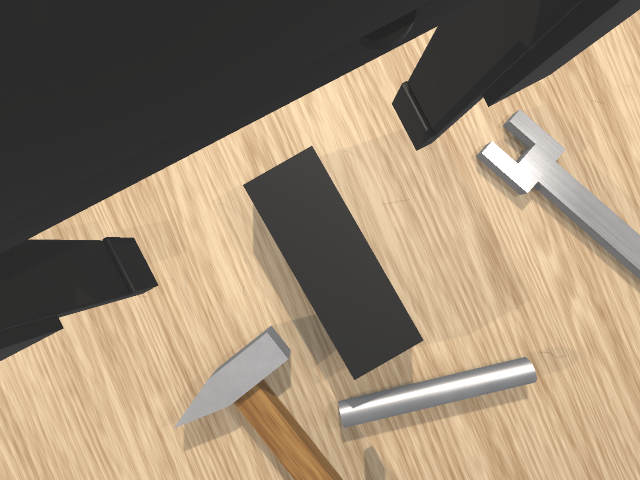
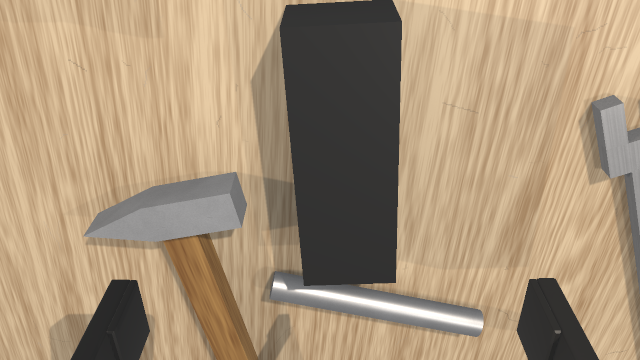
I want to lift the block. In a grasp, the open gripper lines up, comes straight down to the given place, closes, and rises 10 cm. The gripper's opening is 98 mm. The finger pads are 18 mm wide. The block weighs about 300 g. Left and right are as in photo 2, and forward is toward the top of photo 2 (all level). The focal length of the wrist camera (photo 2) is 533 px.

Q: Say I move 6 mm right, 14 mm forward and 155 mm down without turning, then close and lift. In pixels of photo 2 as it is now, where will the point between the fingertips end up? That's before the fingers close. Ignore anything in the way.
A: (343, 58)

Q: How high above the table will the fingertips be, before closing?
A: 18 mm

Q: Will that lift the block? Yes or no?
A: Yes

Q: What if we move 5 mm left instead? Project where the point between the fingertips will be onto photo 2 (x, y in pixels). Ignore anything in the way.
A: (311, 305)

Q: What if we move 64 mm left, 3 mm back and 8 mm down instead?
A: (99, 288)
